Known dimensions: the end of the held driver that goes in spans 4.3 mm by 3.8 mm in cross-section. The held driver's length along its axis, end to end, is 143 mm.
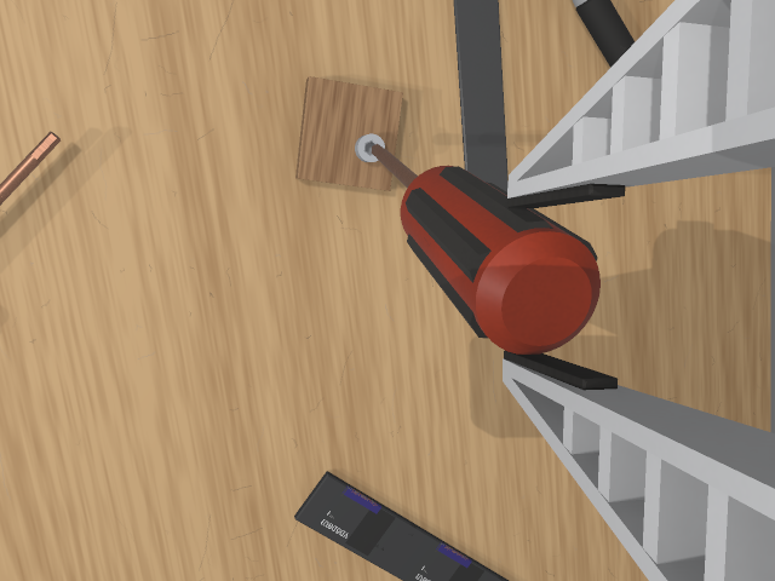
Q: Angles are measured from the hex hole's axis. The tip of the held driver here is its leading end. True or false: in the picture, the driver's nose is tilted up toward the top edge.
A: True

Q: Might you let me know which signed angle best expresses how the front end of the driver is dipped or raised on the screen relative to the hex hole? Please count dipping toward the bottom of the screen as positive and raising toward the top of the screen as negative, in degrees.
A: -11°

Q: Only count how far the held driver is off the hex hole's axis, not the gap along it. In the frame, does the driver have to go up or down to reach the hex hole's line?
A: It has to go up in the frame.

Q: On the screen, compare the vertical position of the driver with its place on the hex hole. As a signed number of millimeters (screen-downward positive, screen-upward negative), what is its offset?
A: +1.0 mm

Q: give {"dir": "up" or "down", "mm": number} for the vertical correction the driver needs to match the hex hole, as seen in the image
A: {"dir": "up", "mm": 1.0}
